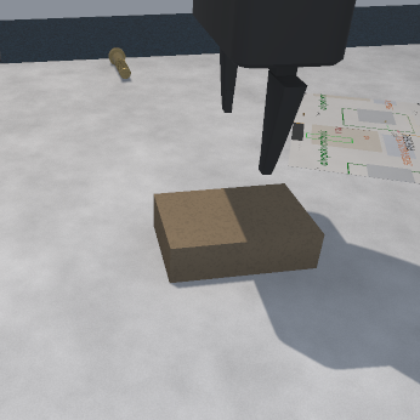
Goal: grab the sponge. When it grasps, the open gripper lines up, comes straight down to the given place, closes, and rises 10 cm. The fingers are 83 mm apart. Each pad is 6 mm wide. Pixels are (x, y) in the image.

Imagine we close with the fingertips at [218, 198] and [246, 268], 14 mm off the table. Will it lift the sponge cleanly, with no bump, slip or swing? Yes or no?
Yes
